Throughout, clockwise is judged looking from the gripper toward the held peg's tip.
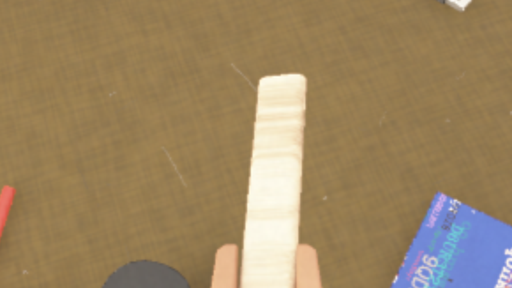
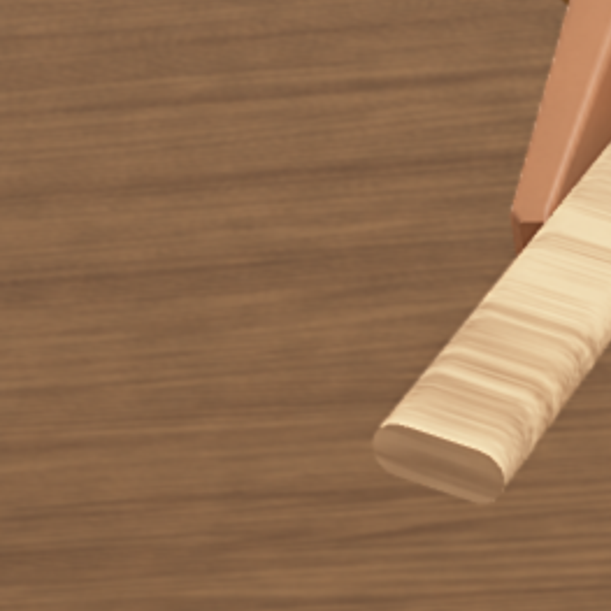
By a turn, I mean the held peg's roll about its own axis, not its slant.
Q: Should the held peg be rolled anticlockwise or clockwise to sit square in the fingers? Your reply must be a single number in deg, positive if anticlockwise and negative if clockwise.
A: -14
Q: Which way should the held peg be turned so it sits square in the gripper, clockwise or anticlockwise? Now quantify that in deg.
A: clockwise, 14 degrees
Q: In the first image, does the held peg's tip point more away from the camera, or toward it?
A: away
